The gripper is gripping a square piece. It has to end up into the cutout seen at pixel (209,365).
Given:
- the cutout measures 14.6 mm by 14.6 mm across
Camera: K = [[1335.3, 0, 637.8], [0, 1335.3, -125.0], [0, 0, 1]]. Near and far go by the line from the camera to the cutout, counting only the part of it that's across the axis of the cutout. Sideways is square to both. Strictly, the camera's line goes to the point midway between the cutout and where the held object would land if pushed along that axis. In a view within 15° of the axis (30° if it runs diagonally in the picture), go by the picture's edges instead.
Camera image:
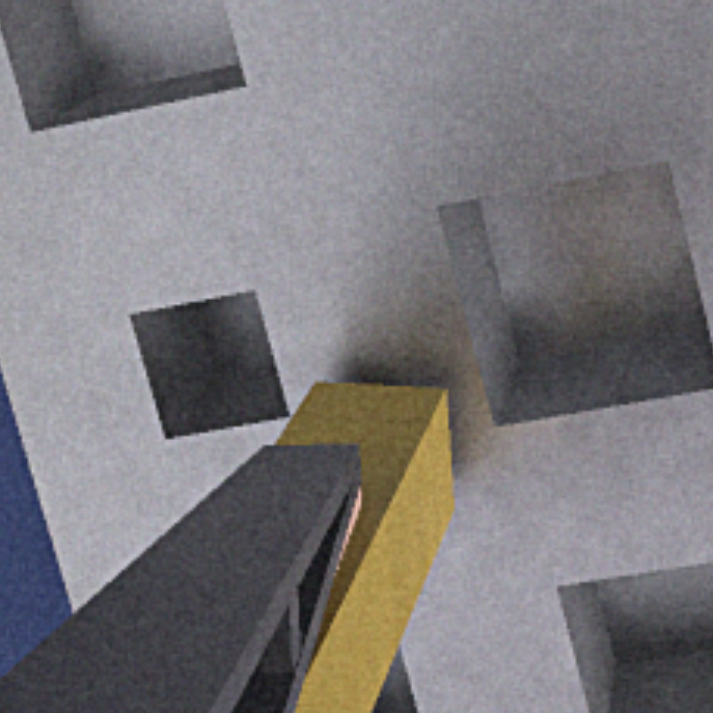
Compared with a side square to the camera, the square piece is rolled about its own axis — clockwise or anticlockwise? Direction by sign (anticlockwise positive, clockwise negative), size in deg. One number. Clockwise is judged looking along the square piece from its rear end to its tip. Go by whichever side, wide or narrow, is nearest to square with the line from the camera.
29

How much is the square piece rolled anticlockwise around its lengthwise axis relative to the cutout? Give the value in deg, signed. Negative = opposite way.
-12

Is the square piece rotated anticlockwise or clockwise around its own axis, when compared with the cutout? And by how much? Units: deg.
Clockwise, 12 degrees

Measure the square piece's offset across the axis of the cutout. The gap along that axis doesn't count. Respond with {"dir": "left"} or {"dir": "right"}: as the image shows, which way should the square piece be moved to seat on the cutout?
{"dir": "left"}

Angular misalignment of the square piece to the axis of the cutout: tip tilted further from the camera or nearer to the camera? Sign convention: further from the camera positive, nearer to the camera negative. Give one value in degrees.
-5

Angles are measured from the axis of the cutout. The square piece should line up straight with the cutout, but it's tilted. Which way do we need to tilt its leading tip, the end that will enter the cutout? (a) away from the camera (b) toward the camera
a

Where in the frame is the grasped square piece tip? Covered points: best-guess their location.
(386, 442)

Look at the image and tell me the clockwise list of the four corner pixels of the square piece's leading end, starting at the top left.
(322, 383), (442, 390), (450, 501), (332, 493)

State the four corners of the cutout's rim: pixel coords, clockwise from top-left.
(129, 314), (255, 289), (290, 417), (165, 439)

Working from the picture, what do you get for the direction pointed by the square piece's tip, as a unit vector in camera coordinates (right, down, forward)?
[0.14, -0.21, 0.97]
